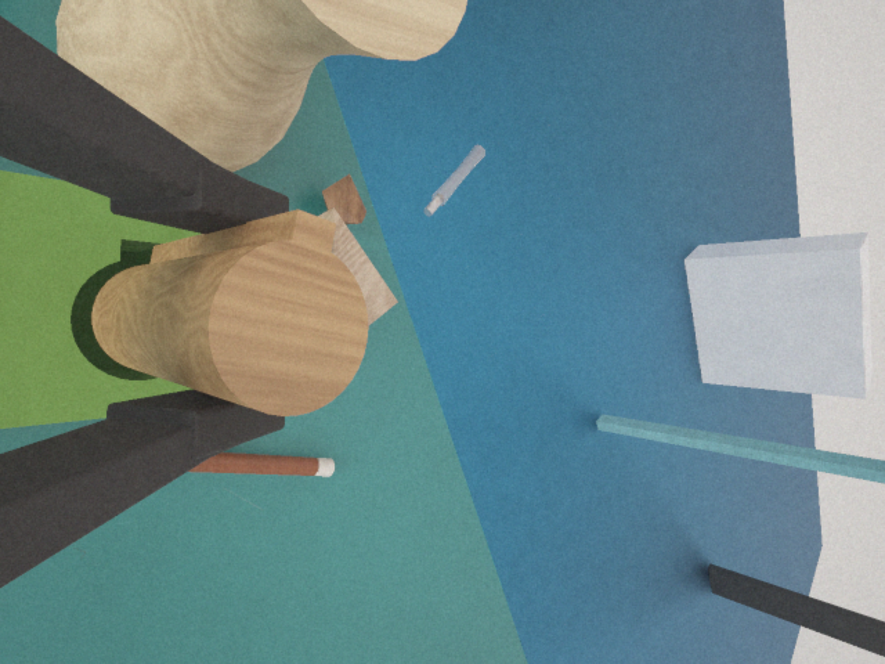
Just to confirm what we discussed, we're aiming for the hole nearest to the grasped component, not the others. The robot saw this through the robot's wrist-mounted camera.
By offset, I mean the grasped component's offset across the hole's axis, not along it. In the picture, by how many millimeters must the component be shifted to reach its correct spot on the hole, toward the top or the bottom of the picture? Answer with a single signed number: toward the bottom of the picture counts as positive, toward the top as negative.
+1 mm

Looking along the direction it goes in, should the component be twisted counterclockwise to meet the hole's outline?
Yes.

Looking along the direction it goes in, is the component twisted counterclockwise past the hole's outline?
No.

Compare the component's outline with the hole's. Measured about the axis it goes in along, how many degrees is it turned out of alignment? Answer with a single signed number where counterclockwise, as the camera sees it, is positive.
-9.9 degrees

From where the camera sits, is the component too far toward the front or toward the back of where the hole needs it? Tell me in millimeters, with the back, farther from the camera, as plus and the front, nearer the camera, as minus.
+3 mm
